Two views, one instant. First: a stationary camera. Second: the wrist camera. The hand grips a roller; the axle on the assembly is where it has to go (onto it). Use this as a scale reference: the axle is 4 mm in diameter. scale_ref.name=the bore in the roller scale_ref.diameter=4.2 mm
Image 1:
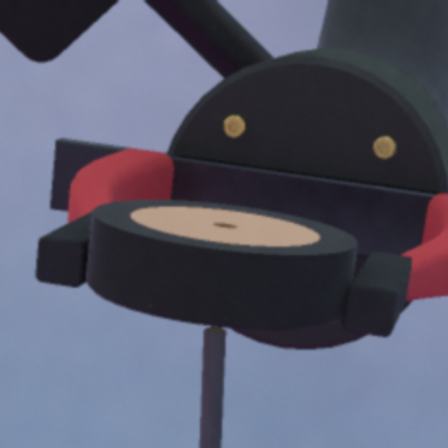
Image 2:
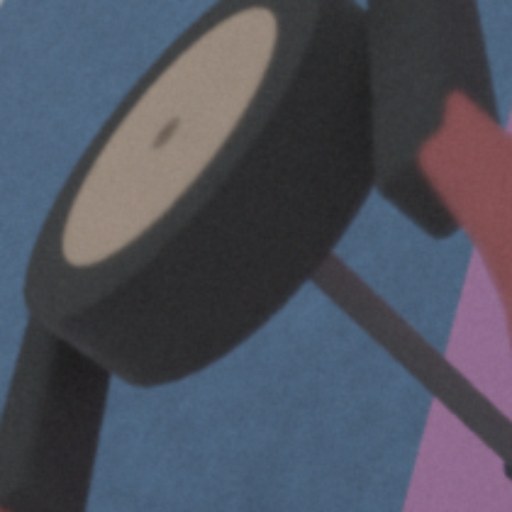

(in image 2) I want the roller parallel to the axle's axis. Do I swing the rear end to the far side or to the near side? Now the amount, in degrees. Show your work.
If it were straight, the roller would be seen about 68° from end-on
It's seen about 69° from end-on
Its rear end leans 69 - 68 = 1° to the far side, so its leading end points to the near side
Answer: 1° to the near side
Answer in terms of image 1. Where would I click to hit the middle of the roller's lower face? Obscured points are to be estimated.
x=216, y=297
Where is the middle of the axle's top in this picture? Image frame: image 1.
x=215, y=329
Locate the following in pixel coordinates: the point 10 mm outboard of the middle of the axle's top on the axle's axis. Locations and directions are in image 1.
x=217, y=272
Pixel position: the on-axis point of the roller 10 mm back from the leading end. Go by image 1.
x=223, y=240
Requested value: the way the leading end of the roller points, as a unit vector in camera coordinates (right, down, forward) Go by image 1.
[-0.11, 0.95, 0.30]
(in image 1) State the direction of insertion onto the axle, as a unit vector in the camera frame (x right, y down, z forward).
[-0.04, 0.95, 0.30]
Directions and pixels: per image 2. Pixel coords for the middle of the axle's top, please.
x=292, y=238
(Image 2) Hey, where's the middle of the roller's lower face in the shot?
x=256, y=205
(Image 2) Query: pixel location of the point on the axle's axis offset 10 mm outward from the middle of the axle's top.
x=227, y=177
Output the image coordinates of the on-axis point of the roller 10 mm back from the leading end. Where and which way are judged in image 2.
x=185, y=148
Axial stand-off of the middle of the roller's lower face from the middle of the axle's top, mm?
5.6 mm
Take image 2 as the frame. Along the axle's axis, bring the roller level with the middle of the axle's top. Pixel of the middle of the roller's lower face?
x=292, y=239
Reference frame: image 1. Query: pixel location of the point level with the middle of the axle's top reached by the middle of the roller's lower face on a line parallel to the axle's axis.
x=215, y=329
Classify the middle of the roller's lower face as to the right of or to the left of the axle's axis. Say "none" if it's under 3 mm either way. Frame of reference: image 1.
none
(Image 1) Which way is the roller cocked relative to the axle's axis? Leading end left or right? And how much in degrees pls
5° left
